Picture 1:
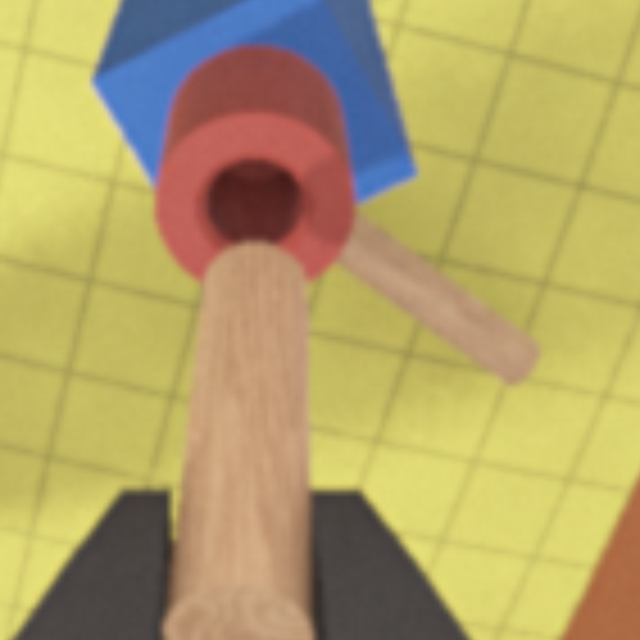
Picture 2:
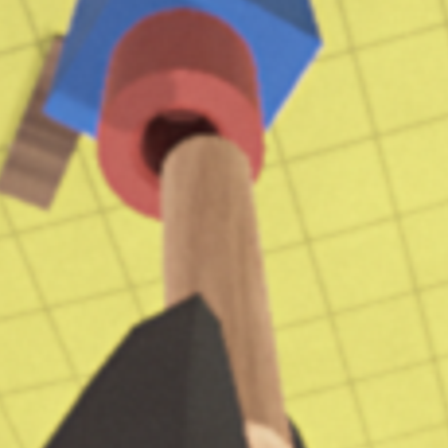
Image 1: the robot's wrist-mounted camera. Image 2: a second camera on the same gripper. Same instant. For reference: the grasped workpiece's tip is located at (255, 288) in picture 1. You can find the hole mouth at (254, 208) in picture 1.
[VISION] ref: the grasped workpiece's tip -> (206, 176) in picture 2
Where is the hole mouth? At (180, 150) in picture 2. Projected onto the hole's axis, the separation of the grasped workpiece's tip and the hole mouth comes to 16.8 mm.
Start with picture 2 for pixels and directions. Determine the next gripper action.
Move the grasped workpiece 4.7 mm left and 3.1 mm away from the camera. Then slide it straight in.
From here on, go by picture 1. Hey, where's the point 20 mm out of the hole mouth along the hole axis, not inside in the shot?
(254, 264)
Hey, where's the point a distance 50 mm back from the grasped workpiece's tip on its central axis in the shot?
(245, 490)
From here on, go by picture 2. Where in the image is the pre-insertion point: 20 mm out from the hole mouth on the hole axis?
(179, 200)
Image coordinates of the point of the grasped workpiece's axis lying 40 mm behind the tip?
(216, 303)
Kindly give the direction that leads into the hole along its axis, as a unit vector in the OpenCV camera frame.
[-0.02, -0.33, 0.94]
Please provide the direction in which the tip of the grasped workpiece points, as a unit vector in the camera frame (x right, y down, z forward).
[-0.04, -0.34, 0.94]
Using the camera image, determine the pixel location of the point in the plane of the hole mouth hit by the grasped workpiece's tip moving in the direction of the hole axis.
(205, 135)
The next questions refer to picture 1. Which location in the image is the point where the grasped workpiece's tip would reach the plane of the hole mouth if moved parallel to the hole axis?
(256, 240)
